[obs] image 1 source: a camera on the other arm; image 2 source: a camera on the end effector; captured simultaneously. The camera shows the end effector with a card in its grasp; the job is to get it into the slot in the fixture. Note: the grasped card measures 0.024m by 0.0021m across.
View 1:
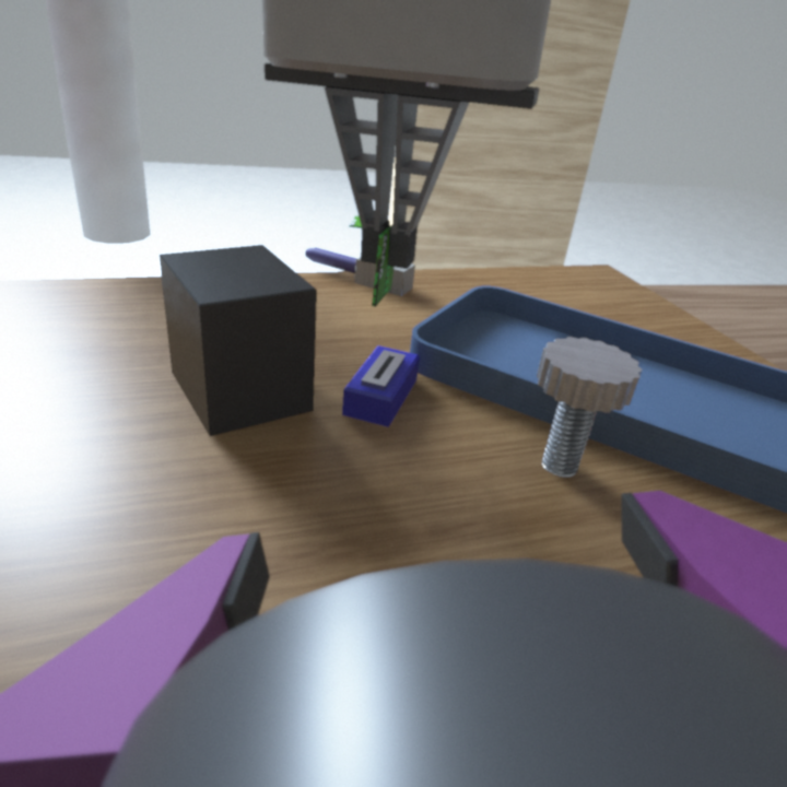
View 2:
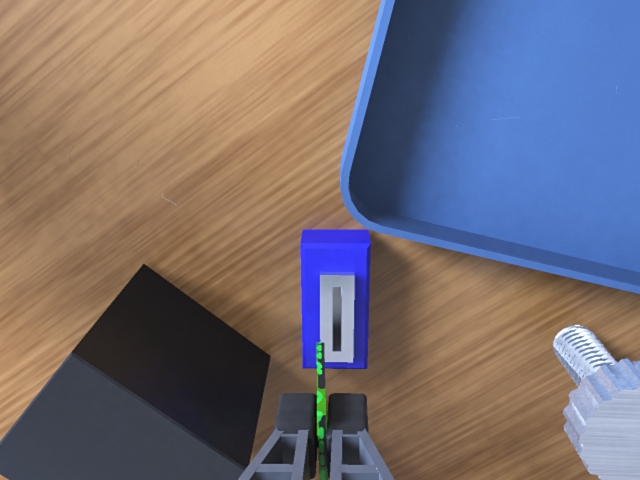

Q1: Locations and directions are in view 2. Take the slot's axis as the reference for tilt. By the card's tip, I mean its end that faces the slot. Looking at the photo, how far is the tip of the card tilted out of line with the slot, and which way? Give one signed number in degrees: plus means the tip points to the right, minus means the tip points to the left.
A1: -2°
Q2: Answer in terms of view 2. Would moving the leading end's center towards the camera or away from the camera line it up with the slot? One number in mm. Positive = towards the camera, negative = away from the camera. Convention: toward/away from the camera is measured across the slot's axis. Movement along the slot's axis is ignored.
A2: +0.1
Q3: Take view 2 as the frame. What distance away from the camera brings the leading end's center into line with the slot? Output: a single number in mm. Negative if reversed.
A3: -0.1
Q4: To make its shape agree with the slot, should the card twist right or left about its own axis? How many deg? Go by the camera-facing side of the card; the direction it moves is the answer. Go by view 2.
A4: right, 1°
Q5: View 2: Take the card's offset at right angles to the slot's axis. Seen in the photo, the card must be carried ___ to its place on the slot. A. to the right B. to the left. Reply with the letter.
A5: A
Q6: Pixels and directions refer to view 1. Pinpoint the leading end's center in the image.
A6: [381, 297]
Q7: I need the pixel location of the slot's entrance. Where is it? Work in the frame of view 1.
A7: [384, 367]
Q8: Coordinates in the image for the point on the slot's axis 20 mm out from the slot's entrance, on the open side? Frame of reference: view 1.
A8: [388, 329]
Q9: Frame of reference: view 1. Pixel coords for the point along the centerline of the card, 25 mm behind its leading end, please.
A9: [388, 244]
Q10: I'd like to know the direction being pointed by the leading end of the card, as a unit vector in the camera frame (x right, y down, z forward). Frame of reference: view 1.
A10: [-0.12, 0.84, 0.53]
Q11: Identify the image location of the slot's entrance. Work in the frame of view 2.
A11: [337, 319]
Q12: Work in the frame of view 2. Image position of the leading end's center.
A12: [321, 378]
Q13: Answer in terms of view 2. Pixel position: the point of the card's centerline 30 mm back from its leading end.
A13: [322, 451]
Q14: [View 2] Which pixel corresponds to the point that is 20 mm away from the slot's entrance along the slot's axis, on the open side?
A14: [337, 350]
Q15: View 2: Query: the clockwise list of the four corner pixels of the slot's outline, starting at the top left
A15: [332, 286], [341, 286], [341, 351], [332, 351]
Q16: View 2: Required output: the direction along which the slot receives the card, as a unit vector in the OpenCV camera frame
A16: [0.03, -0.35, 0.94]
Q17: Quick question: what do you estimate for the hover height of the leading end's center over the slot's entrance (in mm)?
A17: 35.4 mm
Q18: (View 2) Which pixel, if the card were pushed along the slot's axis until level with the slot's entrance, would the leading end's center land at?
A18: [324, 319]
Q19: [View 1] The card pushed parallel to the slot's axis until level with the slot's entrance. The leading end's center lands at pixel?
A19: [375, 365]
